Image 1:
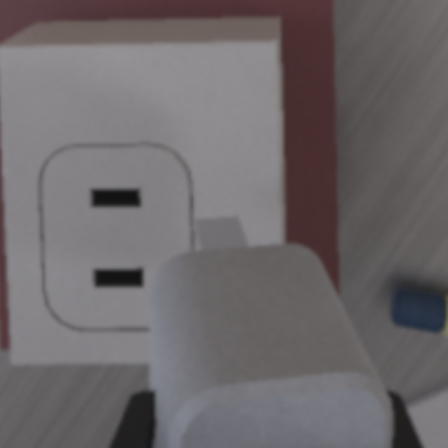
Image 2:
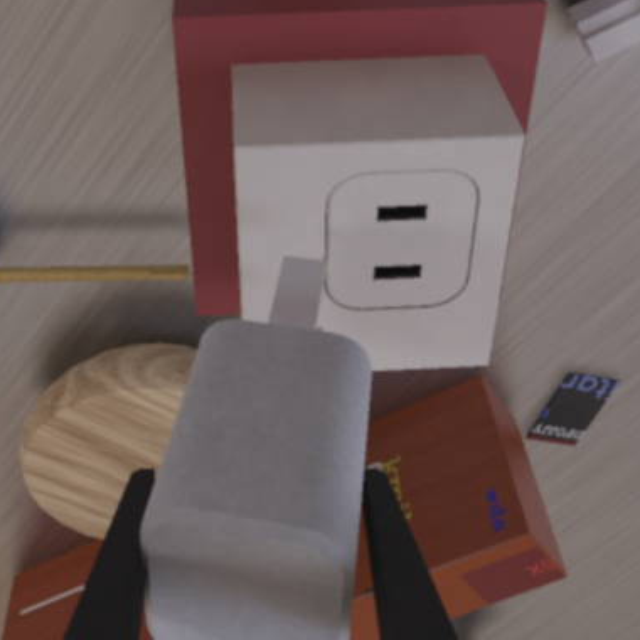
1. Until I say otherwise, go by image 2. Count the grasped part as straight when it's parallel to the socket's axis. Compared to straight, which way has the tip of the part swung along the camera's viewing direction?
Away from the camera
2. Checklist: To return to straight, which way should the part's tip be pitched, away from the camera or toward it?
The tip should be pitched 7° toward the camera.
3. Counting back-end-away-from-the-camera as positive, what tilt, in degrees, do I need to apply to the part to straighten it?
7 degrees
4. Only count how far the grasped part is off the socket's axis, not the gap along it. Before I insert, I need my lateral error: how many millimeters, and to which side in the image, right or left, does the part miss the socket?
16.0 mm, left
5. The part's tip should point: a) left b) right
a
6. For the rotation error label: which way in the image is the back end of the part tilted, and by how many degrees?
Left, 11°
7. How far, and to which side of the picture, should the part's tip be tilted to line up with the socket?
11° to the left
